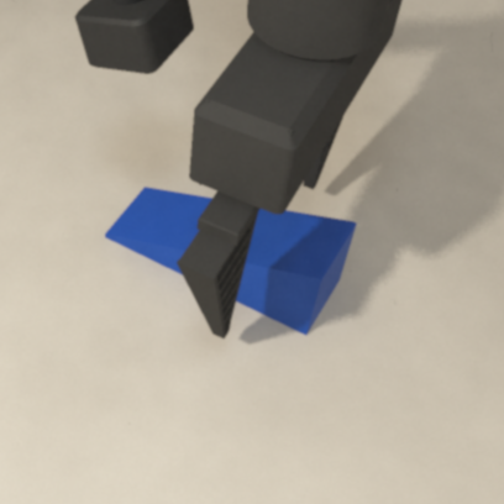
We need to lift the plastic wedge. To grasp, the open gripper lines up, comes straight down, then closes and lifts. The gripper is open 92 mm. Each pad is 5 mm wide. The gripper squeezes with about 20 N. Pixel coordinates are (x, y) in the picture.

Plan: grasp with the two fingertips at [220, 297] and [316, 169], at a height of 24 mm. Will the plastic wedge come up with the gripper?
Yes.
